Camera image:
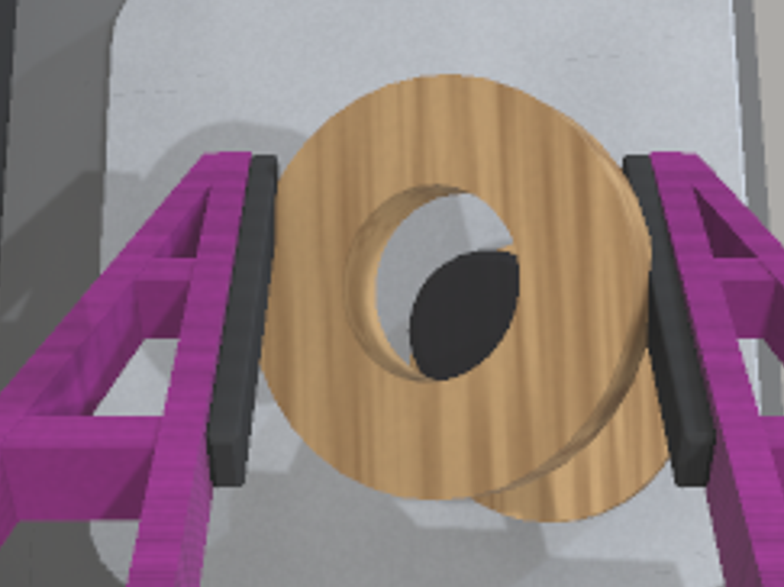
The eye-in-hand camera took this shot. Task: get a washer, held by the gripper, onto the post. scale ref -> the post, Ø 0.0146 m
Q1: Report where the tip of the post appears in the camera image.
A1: (484, 326)
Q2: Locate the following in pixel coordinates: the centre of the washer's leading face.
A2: (458, 287)
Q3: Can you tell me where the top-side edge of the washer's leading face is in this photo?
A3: (450, 90)
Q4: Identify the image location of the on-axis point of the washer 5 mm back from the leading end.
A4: (432, 283)
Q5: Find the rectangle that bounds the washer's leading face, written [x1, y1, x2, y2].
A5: [286, 88, 655, 494]
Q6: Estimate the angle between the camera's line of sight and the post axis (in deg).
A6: 12.6
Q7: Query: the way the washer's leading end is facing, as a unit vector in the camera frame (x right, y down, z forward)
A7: [0.45, 0.15, 0.88]
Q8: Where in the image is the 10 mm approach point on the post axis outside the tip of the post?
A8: (464, 309)
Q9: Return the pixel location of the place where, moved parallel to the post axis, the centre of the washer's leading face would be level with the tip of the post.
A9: (483, 310)
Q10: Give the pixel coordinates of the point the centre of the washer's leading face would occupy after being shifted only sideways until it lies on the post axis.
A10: (460, 305)
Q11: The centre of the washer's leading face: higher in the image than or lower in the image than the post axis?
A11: Higher
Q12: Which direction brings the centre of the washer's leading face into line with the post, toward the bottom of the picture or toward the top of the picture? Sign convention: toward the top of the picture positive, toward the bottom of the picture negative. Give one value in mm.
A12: -1.5
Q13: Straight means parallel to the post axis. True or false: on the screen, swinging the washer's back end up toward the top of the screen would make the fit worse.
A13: False
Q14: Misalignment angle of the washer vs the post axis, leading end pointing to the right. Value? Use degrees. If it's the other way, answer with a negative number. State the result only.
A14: 14.3
